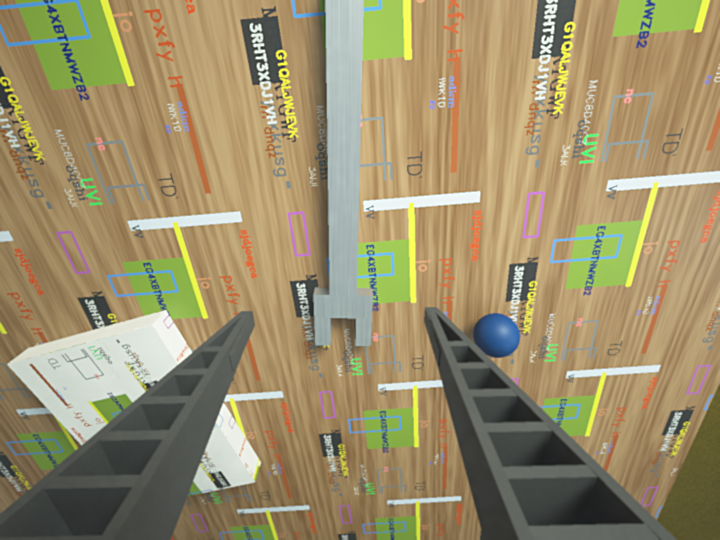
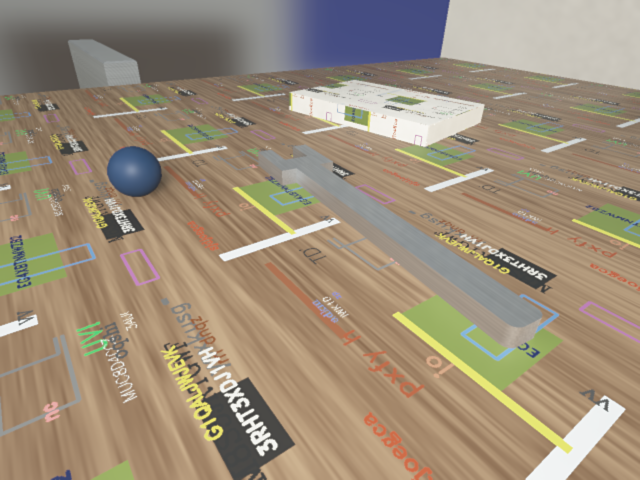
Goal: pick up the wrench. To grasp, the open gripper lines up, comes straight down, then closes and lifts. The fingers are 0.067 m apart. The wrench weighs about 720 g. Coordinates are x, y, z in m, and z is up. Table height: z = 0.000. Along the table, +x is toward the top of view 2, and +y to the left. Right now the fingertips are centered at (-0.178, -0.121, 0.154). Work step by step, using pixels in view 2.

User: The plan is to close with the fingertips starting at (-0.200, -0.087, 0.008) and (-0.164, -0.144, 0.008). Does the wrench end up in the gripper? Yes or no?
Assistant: Open fingertips: (304, 218) and (379, 198)
Their height above the table: 0.008 m
Way in: clear.
The fingers overlap it by 0.006 m from their tips.
Width at the pads: 0.022 m
Once gripped, the pads press on it head-on.
Weight: about 720 g
Center of mass: (353, 206), 0.001 m horizontally from the middle of where it's gripped
The pads can hold that.
Answer: Yes
